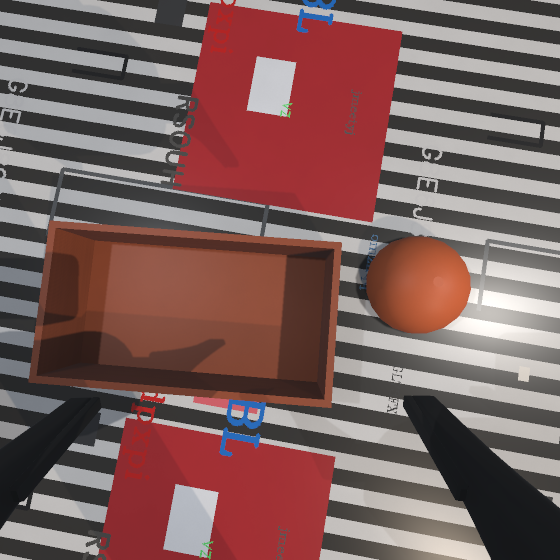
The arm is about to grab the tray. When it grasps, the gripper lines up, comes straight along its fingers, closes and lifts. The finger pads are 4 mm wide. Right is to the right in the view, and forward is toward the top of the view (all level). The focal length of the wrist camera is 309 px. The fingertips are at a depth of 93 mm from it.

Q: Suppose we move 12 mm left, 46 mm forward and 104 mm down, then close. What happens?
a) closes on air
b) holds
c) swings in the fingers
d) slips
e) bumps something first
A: e

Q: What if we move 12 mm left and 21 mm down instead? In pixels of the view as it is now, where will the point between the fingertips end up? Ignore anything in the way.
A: (225, 382)

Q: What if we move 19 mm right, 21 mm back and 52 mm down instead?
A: (304, 411)
